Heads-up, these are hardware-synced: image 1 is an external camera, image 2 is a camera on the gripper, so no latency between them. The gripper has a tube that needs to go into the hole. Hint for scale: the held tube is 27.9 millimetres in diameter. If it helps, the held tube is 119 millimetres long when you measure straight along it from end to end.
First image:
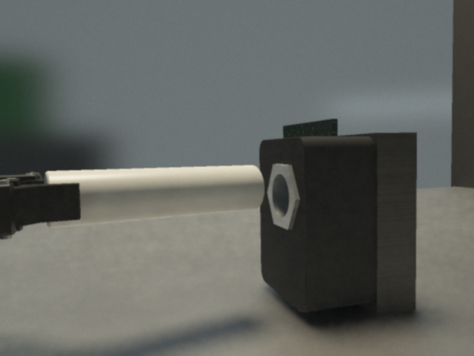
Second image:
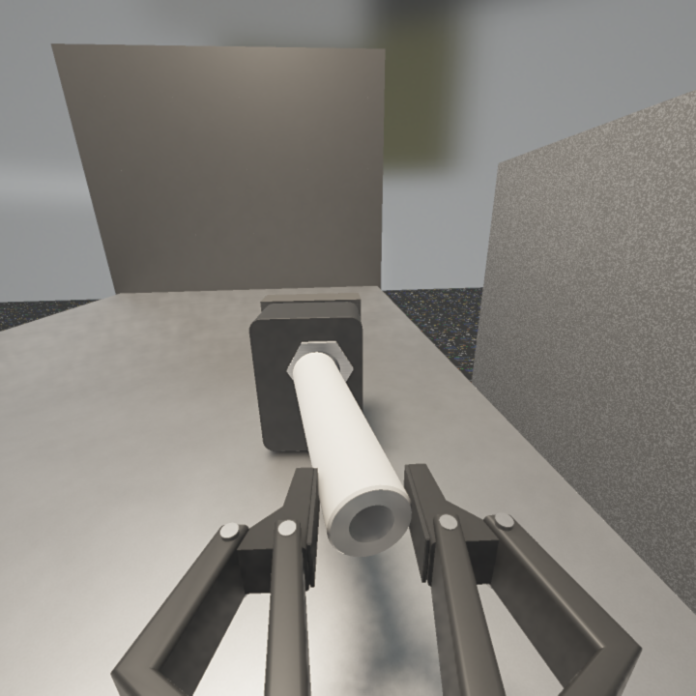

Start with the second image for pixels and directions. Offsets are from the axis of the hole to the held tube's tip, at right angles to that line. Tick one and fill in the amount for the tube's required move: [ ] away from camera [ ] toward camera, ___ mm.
Away from camera, 6 mm
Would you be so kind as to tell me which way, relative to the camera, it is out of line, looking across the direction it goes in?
Toward the camera
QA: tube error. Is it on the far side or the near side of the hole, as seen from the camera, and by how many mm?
Near side, 6 mm
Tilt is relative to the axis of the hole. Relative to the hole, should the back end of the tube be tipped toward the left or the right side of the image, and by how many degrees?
Toward the left side, 12 degrees
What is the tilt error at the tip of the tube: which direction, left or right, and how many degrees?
Left, 12°
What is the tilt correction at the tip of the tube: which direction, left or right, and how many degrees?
Right, 12°
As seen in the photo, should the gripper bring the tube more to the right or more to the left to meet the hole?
It should bring it more to the right.
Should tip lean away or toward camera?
toward
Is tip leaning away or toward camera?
away
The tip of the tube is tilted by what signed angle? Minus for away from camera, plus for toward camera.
-3°
